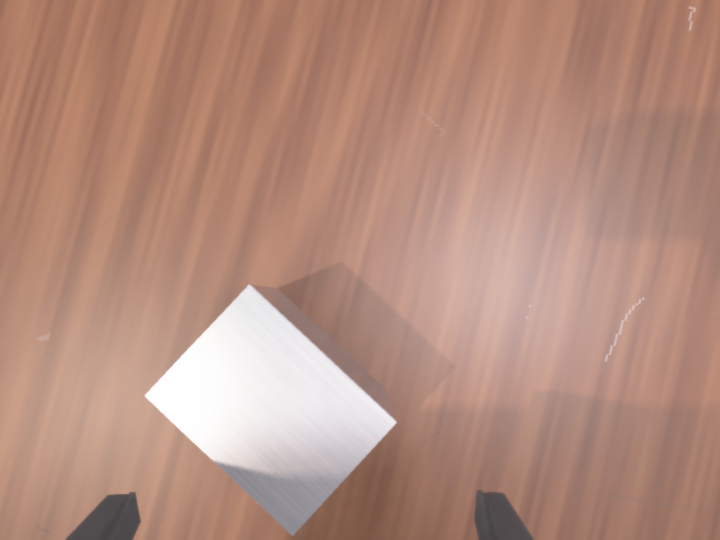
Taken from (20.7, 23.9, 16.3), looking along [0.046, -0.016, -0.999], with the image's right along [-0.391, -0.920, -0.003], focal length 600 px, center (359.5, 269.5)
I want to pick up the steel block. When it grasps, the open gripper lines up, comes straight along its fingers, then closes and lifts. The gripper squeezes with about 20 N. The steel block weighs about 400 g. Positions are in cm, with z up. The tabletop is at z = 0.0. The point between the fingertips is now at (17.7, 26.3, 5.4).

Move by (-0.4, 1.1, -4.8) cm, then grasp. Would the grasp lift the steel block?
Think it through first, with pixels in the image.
Open fingertips: (174, 473) and (407, 472)
Their height above the table: 0.6 cm
Way in: clear.
The fingers overlap it by 1.3 cm from their tips.
They only catch its edge, so the first finger pushes it aside.
Answer: No.

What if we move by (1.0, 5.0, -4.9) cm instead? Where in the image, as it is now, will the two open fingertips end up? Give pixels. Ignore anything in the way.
(17, 479) and (247, 478)

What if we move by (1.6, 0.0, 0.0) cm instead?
(106, 424) and (440, 423)

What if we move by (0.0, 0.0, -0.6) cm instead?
(149, 496) and (469, 494)

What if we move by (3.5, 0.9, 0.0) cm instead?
(19, 347) and (351, 345)

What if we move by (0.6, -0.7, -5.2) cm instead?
(227, 407) and (452, 406)

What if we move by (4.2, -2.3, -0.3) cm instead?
(172, 242) and (493, 240)
